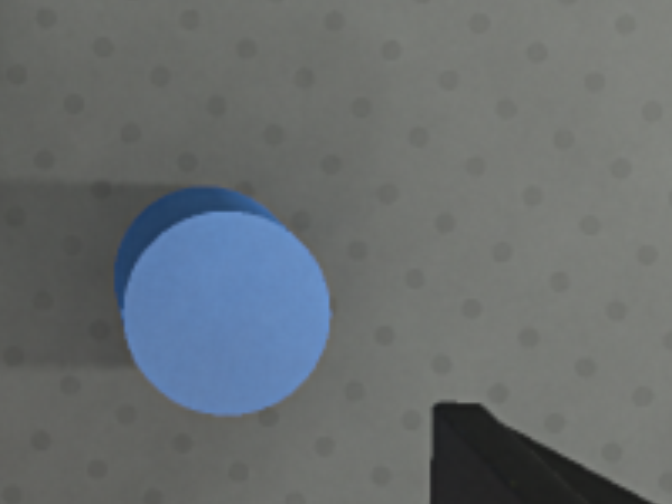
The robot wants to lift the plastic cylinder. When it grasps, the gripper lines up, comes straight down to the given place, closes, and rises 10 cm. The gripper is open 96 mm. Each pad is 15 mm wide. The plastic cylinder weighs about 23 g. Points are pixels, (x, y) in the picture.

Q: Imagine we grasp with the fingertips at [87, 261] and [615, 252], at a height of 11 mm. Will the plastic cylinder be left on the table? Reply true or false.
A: false
